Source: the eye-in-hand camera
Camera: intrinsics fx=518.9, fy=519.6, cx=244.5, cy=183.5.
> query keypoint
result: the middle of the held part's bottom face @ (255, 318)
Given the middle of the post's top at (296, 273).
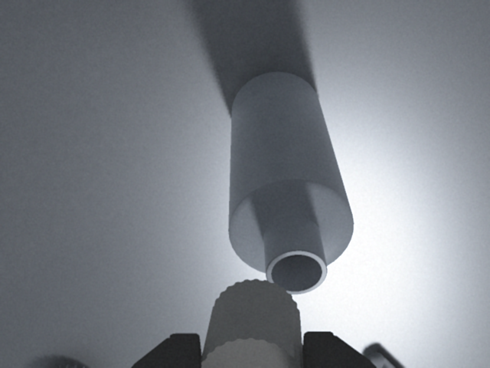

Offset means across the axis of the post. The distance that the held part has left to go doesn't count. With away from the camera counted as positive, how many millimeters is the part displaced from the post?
4.4 mm

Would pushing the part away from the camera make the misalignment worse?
Yes

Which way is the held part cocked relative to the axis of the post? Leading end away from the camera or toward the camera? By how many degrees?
Away, 15.7°

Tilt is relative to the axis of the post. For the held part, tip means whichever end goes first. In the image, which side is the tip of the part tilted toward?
Right

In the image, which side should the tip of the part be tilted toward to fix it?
Left

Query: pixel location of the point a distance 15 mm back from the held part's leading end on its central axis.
(253, 353)

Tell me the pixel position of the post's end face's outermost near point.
(295, 250)

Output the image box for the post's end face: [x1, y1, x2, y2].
[265, 250, 327, 295]

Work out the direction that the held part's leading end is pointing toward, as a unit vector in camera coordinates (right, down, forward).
[0.06, -0.32, 0.94]

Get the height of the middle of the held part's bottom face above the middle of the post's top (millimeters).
11.3 mm

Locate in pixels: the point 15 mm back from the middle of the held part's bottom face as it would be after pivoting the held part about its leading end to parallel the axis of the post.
(257, 365)

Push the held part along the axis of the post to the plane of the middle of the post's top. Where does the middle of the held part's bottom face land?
(254, 287)
